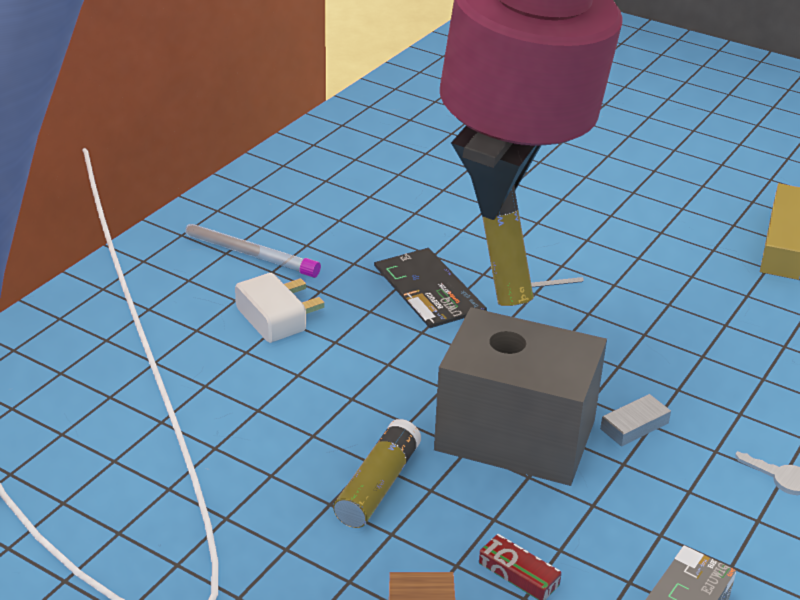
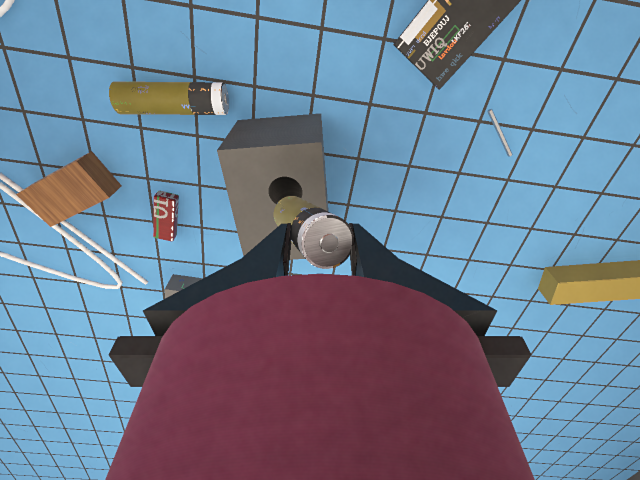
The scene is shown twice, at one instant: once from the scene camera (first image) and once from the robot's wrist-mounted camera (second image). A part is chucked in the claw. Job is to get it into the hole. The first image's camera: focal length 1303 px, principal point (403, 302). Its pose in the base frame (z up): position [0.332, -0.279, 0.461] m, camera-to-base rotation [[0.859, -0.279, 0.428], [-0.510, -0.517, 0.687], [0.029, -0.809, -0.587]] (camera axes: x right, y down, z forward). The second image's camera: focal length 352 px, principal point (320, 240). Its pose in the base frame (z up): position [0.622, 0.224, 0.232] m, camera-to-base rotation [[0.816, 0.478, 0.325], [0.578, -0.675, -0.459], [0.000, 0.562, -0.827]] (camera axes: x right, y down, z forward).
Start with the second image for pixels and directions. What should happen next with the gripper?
Swing the part's tail end 11.1° left and 23.7° farther from the camera, pivoting on its tip. Move the part 5 mm left. Then slide it straight in.
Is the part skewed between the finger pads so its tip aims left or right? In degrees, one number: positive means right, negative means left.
-15.2
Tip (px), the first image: (515, 301)
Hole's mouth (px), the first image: (507, 342)
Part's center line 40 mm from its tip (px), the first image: (502, 224)
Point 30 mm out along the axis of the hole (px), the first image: (512, 294)
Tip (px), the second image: (291, 214)
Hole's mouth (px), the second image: (285, 192)
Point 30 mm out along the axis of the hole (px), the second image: (280, 220)
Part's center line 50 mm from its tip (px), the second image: (316, 233)
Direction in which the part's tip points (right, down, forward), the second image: [-0.26, -0.21, 0.94]
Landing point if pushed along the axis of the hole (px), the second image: (294, 193)
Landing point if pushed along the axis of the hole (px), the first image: (512, 337)
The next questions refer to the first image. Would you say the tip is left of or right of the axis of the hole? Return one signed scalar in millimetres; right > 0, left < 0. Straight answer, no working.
2
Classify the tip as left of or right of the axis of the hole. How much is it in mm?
Right, 2 mm
